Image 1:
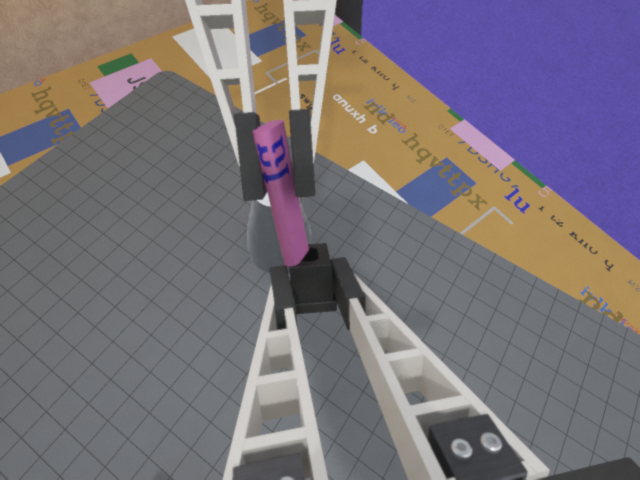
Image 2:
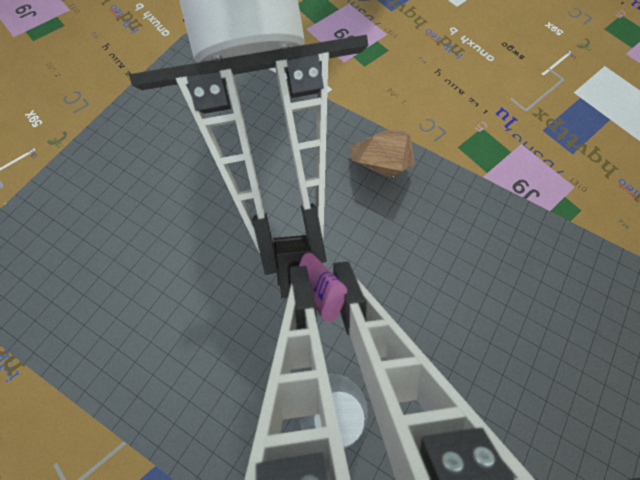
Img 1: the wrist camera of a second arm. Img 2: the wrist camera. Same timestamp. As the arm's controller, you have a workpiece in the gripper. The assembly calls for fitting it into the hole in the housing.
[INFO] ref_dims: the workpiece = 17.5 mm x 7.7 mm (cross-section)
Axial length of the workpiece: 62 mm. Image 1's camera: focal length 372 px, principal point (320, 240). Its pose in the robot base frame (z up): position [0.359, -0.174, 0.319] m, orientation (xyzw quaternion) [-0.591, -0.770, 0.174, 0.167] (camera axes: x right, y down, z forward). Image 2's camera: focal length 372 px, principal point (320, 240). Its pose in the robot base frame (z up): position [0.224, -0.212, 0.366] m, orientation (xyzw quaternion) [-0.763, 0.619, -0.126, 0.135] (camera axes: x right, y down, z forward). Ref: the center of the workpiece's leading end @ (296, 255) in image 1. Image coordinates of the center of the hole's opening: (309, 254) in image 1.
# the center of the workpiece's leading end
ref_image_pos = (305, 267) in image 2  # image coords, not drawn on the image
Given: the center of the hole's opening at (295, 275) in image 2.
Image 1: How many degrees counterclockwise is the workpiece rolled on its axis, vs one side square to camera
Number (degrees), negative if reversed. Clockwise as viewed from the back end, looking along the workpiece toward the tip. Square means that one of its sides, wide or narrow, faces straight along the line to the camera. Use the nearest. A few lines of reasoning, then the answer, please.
Across its tip, its midline runs from (289, 255) to (304, 256)
Square to the camera, that would run from (288, 257) to (304, 253)
So it's rolled about 31° clockwise
=> -31
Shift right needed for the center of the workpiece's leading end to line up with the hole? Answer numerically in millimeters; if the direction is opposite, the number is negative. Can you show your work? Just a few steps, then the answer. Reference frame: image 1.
Tip at (296, 255), hole at (309, 254)
Gap along the axis ≈ 2.0 mm
Pushed straight in, it lands at (297, 259)
Its miss has a component of 12.6 px left
Scale that way ≈ 2.06 px/mm
Offset = 12.6 / 2.06 = 6.1 mm
=> 6.1
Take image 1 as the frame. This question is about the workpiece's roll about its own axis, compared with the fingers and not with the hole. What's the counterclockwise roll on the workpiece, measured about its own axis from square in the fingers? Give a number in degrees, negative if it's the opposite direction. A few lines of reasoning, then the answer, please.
Across its tip, its midline runs from (289, 255) to (304, 256)
Square in the fingers, that would run from (288, 257) to (304, 254)
So it's rolled about 26° clockwise
=> -26
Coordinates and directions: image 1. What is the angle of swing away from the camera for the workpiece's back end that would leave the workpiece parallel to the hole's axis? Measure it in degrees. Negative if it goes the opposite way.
10
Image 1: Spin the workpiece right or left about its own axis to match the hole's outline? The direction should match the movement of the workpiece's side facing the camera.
right
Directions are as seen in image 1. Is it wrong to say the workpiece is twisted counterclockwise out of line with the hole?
Yes
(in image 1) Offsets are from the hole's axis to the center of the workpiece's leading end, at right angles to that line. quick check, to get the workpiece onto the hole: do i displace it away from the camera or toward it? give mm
away from the camera, 5.6 mm
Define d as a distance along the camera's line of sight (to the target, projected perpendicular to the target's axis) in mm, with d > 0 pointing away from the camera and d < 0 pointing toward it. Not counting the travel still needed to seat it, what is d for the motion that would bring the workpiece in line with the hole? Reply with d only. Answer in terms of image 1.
5.6
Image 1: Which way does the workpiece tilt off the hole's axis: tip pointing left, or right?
right
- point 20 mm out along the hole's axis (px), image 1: (306, 215)
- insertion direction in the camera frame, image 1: [0.05, 0.94, 0.34]
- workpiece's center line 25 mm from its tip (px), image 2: (315, 279)
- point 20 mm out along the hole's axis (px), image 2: (298, 291)
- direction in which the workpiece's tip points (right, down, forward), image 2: [-0.23, -0.18, 0.96]
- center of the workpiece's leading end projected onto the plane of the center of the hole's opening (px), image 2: (305, 265)
